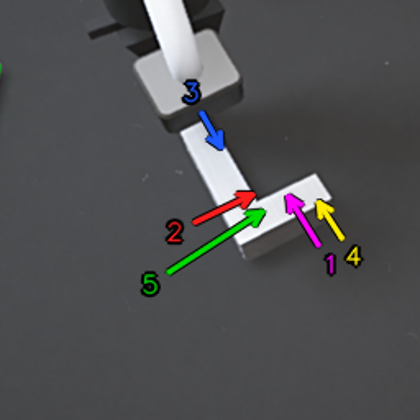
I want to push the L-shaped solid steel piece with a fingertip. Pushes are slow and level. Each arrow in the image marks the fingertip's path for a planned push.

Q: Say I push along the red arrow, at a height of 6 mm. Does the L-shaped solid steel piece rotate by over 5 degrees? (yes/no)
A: no
